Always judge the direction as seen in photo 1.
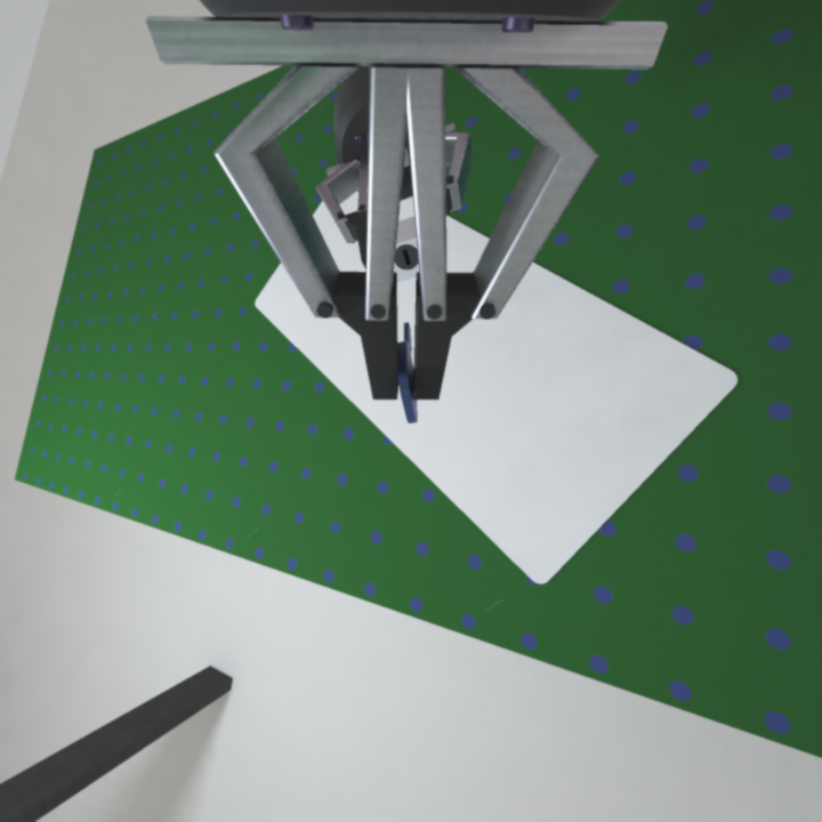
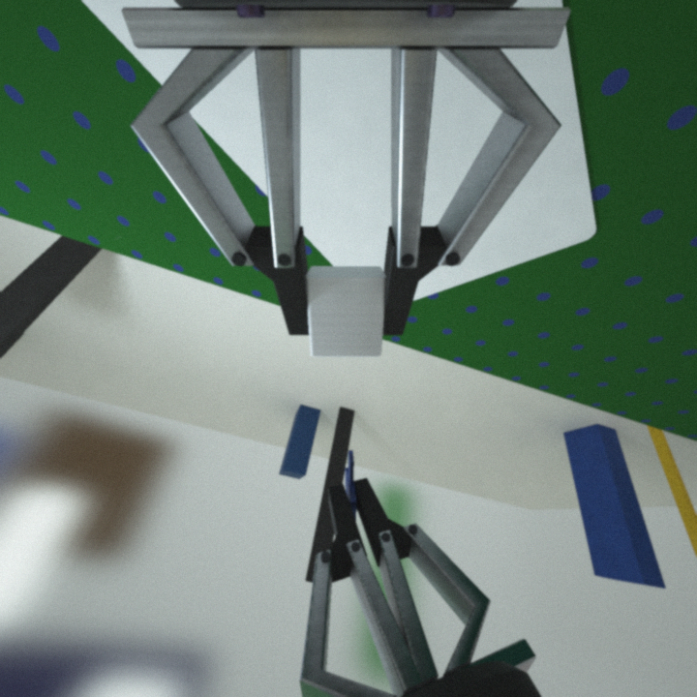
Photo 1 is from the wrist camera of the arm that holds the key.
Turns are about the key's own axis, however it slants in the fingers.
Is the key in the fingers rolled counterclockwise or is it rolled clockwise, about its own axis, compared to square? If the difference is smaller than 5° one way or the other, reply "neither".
counterclockwise
